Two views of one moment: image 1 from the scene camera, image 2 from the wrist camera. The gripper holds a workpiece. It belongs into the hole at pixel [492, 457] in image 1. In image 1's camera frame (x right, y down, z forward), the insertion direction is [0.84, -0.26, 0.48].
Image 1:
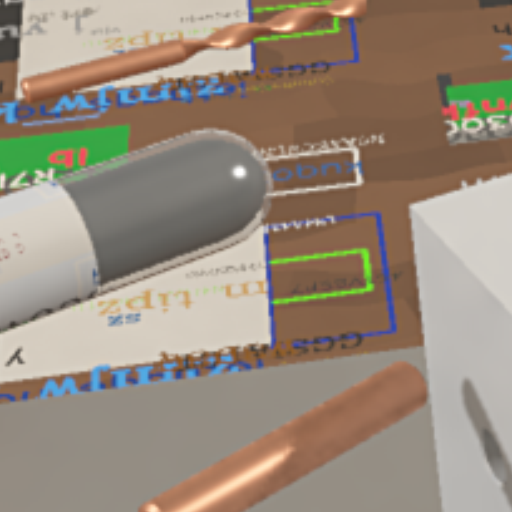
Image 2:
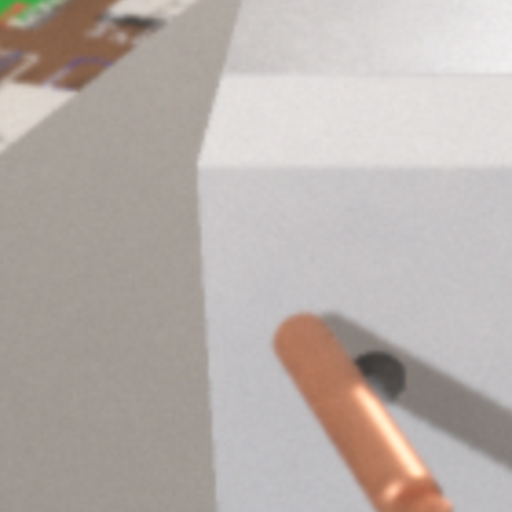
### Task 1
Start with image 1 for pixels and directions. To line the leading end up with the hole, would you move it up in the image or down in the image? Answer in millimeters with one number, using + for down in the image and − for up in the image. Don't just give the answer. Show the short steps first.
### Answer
Leading end at [412, 382], hole at [492, 457]
Gap along the axis ≈ 4.4 mm
Pushed straight in, it lands at [459, 366]
Its miss has a component of 96.3 px up in the image
Scale that way ≈ 11.5 px/mm
Offset = 96.3 / 11.5 = 8.4 mm
Final answer: +8.4
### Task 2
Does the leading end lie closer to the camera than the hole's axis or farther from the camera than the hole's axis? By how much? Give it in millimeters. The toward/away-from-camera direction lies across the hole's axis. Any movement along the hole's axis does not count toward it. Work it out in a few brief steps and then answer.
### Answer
Image 1: leading end at [412, 382], hole at [492, 457]
Image 2: leading end at [299, 337], hole at [376, 379]
Let g be the gap along the axis, d the offset away from image 1's camera, and s the offset downward in image 1
s ≈ -8.4 mm
In image 1 it looks 4.4 mm out along the axis: 0.95 g + 0.3 d + 0.01 s = 4.4
In image 2 it looks -6.2 mm across the axis (right is positive): -0.73 d + 0.69 s = -6.2
Solving: g = 4.5 mm, d = 0.6 mm
Final answer: Farther, 0.6 mm
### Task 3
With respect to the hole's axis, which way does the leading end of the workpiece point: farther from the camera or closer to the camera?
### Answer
Farther
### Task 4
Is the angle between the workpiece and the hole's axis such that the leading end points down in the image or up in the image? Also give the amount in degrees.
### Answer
Up, 9°
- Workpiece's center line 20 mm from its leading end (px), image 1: [233, 485]
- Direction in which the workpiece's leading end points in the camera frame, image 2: [-0.35, -0.34, 0.87]
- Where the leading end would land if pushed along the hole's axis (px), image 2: [304, 310]
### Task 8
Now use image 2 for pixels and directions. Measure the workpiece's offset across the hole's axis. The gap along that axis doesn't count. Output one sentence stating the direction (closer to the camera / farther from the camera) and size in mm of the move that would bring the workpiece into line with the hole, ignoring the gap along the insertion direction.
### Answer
Move it 5.4 mm farther from the camera.
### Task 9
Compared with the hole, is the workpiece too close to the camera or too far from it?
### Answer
Too close
